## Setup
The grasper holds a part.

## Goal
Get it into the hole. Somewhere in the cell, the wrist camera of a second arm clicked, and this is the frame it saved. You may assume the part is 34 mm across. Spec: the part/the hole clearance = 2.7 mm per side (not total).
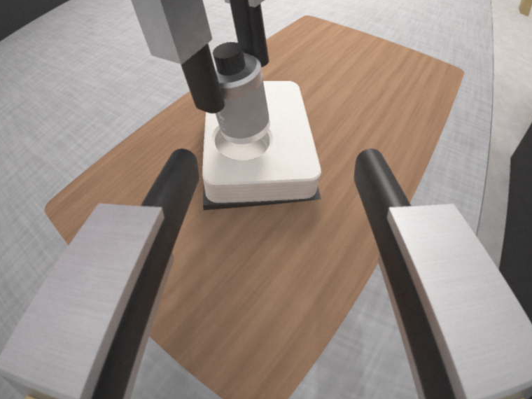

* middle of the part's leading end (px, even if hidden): [245, 127]
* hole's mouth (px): [242, 137]
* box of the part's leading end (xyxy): [224, 112, 267, 143]
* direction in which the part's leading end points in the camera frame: [0.10, 0.67, 0.73]
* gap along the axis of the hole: 11.1 mm
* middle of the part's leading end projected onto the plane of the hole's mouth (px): [245, 138]
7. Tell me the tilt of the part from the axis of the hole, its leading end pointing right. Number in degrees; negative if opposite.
+10.1
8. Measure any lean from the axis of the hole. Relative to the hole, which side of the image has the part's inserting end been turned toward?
Right
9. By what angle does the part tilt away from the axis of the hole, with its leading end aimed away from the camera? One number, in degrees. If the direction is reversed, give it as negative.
+2.6
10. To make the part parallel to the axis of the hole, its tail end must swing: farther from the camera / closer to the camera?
farther
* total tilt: 10.5 deg
